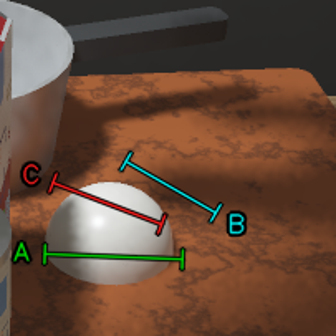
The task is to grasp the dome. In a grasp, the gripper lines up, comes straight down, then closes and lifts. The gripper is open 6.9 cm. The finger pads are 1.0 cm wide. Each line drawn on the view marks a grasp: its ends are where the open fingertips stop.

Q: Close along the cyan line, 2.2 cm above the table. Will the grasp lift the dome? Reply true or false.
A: false
